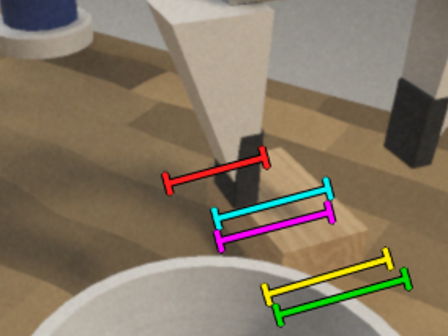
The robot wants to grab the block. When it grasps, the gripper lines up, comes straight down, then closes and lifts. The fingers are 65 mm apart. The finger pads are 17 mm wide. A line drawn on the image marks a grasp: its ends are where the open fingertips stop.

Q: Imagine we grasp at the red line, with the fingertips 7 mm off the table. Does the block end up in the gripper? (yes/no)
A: no
